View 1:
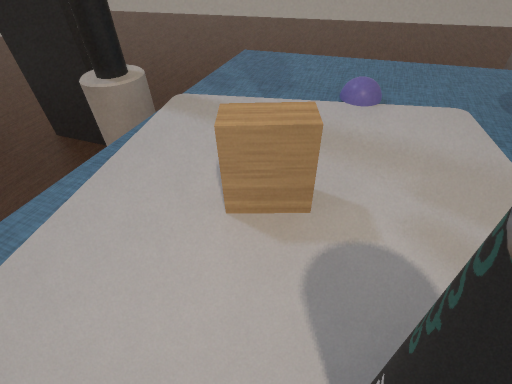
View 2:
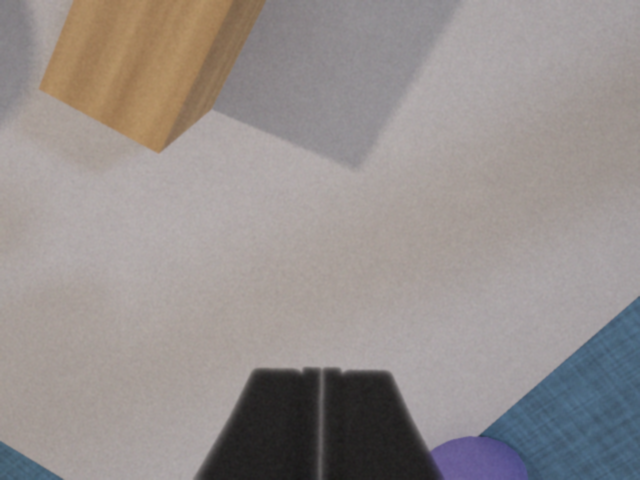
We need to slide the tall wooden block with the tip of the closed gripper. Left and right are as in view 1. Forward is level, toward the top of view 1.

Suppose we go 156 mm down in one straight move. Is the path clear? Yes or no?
No
